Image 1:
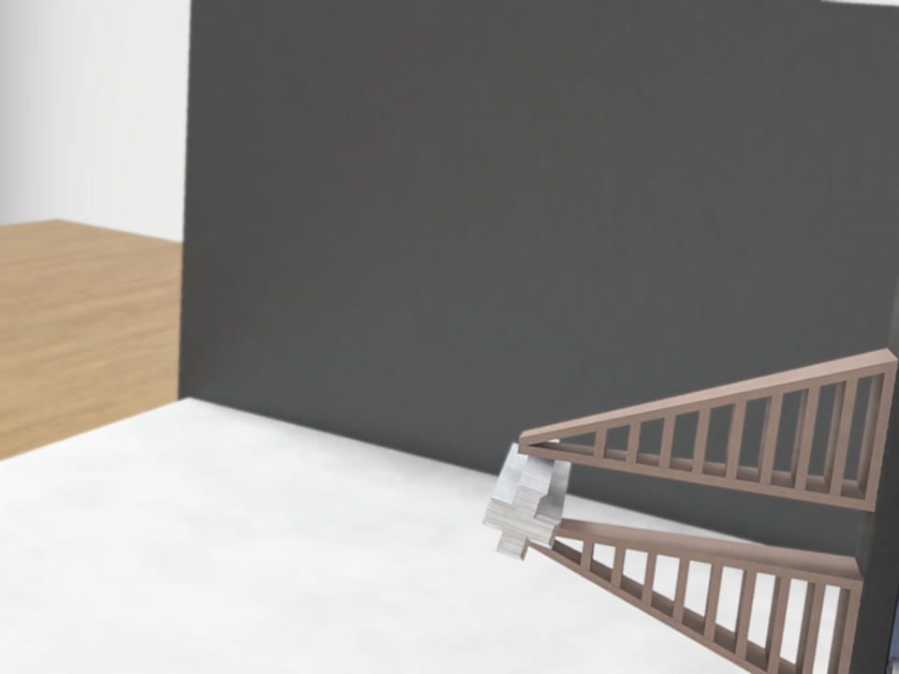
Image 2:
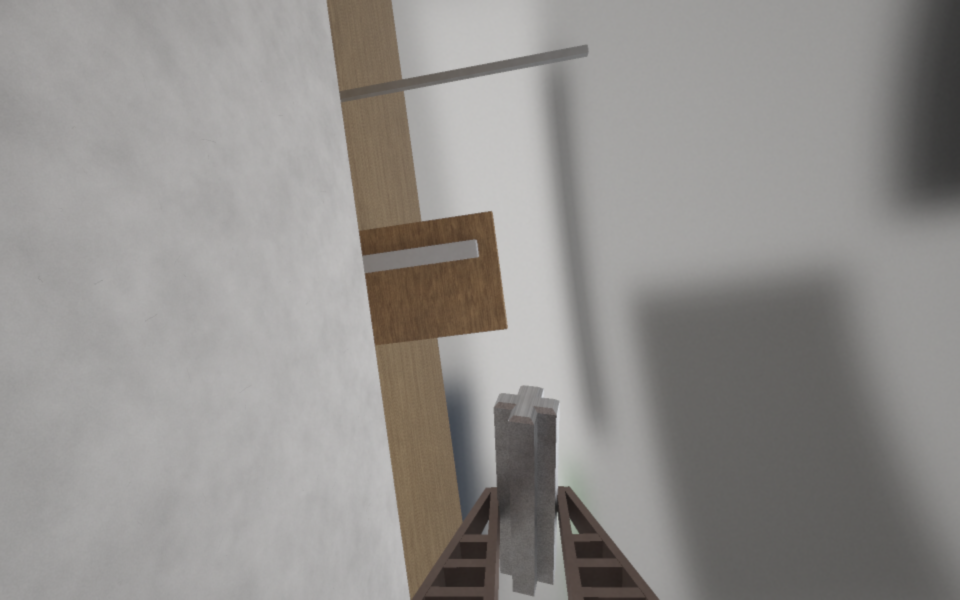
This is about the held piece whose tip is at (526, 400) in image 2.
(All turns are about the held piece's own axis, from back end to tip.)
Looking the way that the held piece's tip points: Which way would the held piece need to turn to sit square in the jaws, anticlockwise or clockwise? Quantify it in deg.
Clockwise, 12°

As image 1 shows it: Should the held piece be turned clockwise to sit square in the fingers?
No

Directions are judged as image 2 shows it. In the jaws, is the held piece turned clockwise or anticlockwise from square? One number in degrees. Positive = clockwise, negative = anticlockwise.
+12

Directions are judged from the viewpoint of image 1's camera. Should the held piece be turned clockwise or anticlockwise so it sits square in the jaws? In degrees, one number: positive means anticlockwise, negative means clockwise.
+12

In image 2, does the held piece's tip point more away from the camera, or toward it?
Toward
